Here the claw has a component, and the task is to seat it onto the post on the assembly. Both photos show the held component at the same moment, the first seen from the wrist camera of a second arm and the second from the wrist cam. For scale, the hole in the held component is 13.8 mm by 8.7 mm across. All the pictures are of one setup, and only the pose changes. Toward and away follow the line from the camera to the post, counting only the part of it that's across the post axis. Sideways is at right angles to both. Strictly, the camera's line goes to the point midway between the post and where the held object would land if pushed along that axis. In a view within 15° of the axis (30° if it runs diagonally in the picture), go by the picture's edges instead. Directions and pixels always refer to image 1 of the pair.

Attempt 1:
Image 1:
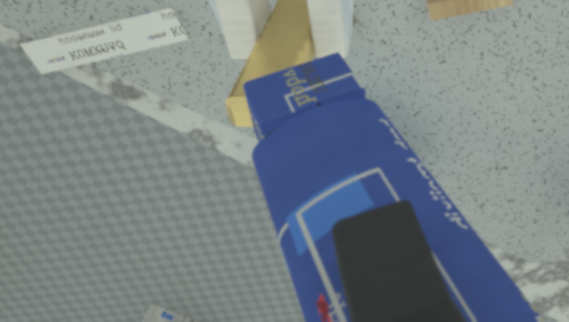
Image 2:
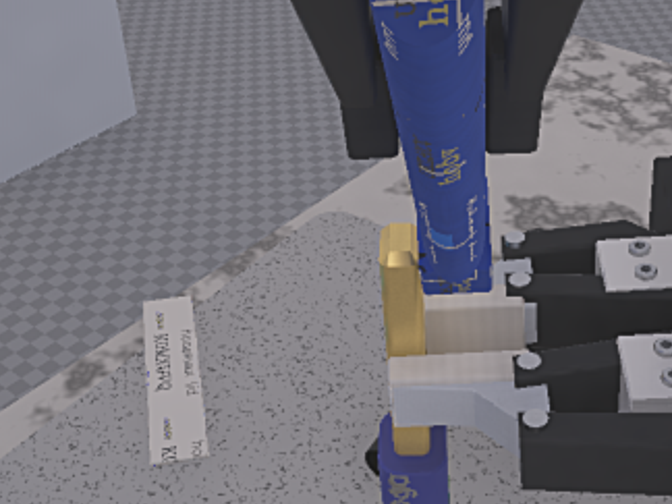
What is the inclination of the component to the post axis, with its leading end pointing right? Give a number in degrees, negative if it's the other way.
-28
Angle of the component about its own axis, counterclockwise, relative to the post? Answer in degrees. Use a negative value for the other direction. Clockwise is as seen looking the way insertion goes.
0
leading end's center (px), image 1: (297, 91)

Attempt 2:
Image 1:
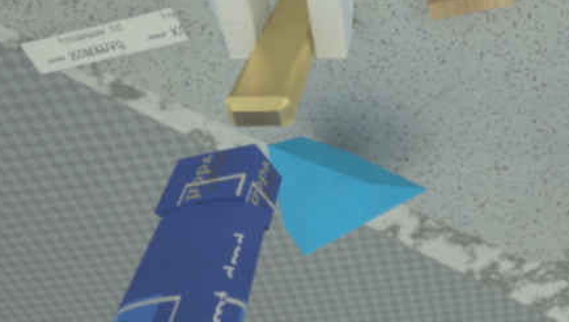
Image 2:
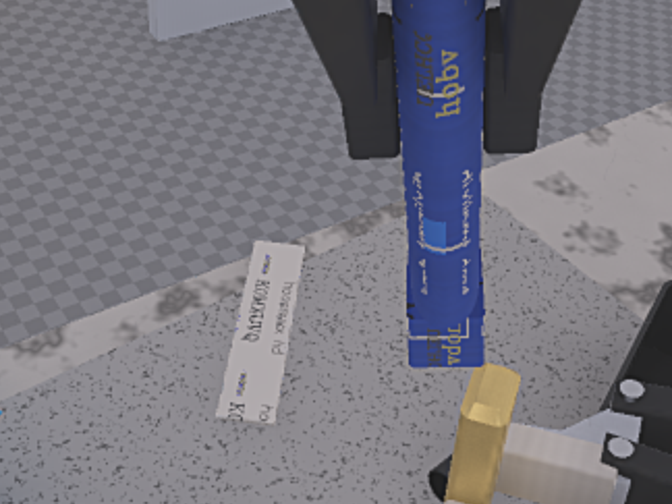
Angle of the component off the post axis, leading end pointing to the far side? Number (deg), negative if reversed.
-6
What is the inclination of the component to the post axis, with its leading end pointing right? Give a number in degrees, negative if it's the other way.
-3
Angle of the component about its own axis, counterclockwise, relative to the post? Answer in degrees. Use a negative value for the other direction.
16
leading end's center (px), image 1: (231, 168)

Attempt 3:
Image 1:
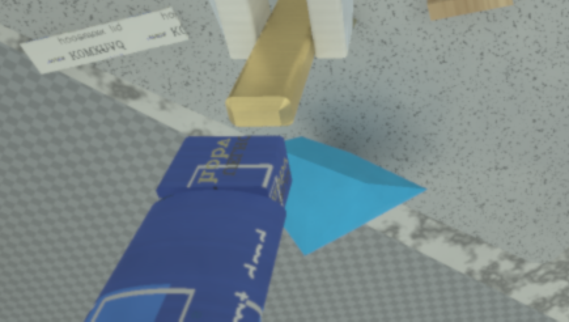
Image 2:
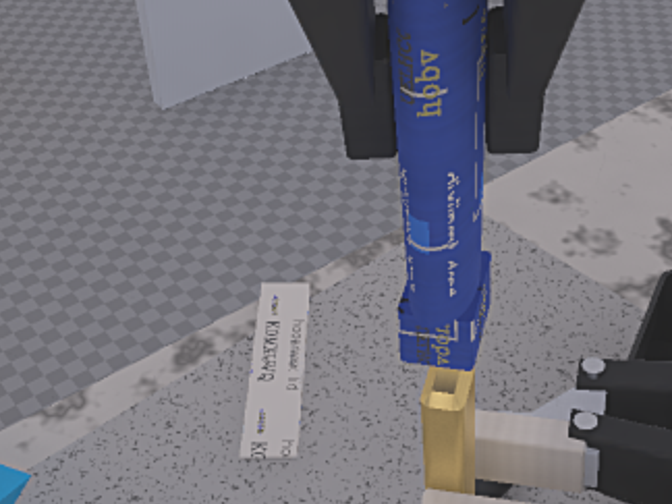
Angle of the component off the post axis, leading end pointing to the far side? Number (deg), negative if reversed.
0
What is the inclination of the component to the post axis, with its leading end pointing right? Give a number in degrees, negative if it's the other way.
0
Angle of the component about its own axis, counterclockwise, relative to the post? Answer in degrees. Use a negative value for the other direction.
0
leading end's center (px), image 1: (240, 159)

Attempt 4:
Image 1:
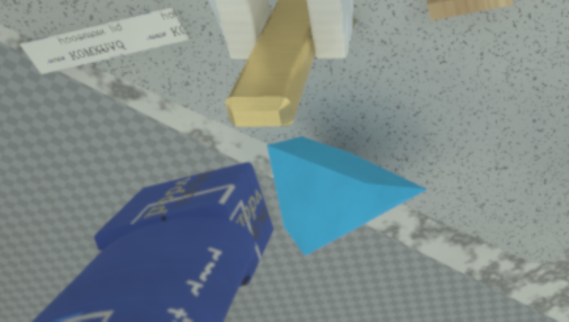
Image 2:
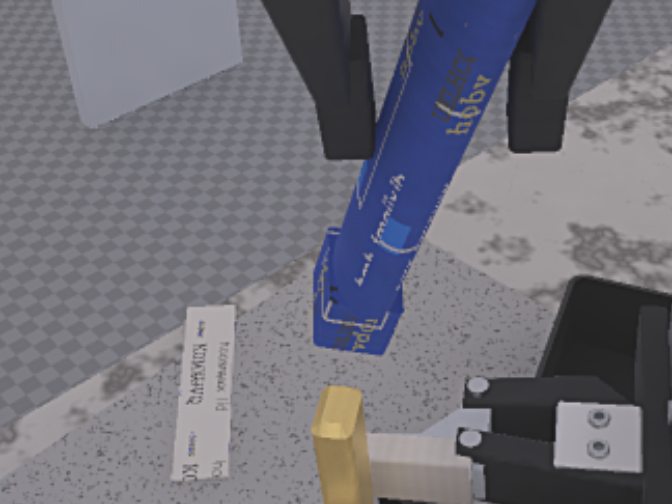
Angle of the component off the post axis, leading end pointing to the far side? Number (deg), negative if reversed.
19
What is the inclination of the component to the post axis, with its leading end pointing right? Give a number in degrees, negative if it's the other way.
8
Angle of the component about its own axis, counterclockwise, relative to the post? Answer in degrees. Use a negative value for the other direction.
13
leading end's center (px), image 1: (208, 209)
